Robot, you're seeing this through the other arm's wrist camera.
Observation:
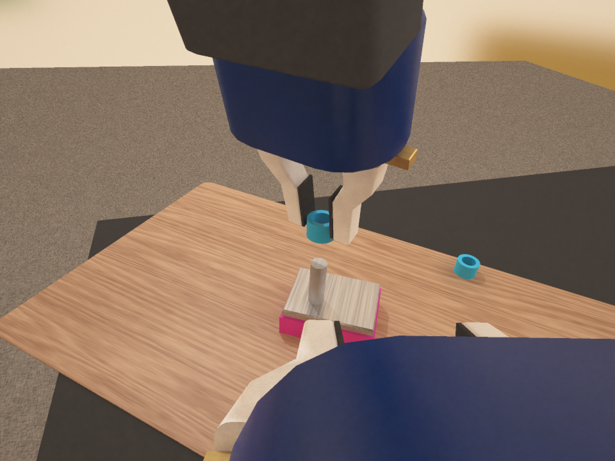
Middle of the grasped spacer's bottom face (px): (320, 235)
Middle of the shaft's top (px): (319, 263)
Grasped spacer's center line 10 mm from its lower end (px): (321, 221)
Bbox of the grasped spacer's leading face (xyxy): [306, 226, 335, 244]
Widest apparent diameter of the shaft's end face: 17 px
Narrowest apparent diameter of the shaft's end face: 11 px
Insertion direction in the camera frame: [-0.05, 0.81, 0.58]
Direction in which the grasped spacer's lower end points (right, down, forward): [-0.03, 0.82, 0.57]
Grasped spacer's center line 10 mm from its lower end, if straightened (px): (322, 221)
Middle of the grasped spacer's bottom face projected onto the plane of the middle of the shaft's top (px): (318, 261)
